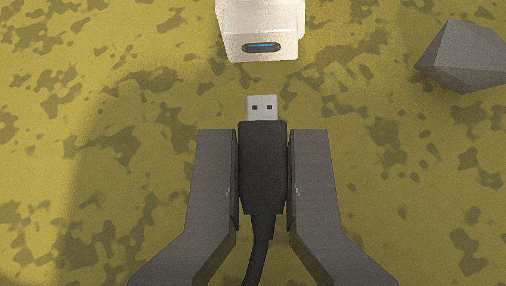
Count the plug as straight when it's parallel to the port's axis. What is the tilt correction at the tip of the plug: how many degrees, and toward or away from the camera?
15° away from the camera
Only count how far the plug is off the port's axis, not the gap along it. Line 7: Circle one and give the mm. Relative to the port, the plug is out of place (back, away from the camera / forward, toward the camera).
Back, away from the camera, 4 mm
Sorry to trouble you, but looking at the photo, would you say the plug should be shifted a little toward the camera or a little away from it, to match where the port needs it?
toward
